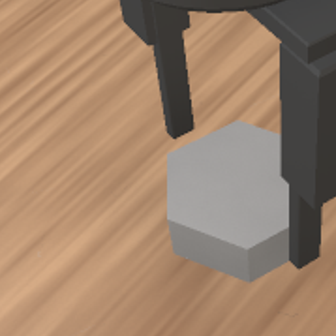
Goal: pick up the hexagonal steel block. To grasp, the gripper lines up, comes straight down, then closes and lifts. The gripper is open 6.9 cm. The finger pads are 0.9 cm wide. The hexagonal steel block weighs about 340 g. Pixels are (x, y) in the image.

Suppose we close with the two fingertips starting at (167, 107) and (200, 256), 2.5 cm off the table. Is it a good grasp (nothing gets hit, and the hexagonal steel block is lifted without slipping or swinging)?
No
